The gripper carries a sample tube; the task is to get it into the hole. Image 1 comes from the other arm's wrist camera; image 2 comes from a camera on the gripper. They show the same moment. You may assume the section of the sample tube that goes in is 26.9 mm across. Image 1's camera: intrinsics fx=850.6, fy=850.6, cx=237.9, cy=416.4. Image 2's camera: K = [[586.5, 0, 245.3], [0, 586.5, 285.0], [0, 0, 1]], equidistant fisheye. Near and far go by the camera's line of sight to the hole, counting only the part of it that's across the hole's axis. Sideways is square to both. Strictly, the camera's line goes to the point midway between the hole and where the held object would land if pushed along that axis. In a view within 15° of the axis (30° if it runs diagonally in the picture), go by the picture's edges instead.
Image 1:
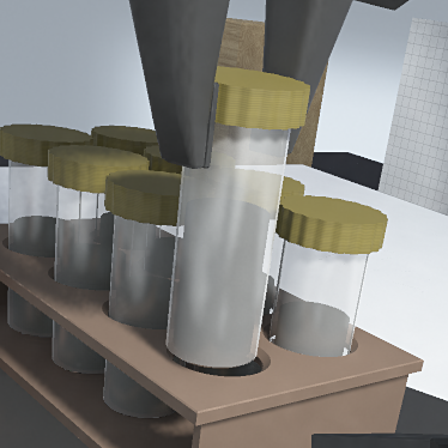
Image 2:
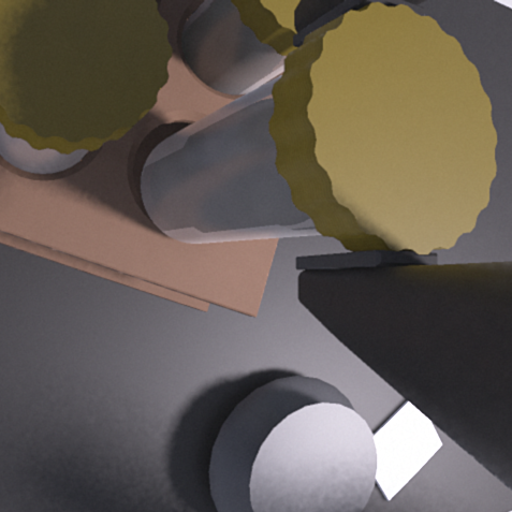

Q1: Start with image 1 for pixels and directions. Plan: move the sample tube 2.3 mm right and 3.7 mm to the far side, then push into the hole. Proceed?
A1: No. Swing the sample tube's rear end 2° to the far side, pivoting on its tip. Then make that move, and guide it straight in.
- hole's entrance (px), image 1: [218, 354]
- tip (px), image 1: [211, 349]
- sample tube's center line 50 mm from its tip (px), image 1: [232, 179]
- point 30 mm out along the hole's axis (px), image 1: [231, 257]
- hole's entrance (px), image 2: [189, 171]
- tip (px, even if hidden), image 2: [193, 187]
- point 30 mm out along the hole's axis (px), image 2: [242, 145]
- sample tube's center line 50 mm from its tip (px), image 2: [308, 153]
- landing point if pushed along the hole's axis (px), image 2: [189, 189]
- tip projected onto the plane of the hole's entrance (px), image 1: [210, 358]
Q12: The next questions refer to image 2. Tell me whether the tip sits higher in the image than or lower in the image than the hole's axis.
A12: lower
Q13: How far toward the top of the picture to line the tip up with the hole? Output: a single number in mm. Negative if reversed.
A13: 3.9
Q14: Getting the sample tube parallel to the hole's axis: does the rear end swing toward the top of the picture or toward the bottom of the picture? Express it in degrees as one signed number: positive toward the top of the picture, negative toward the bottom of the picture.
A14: 2
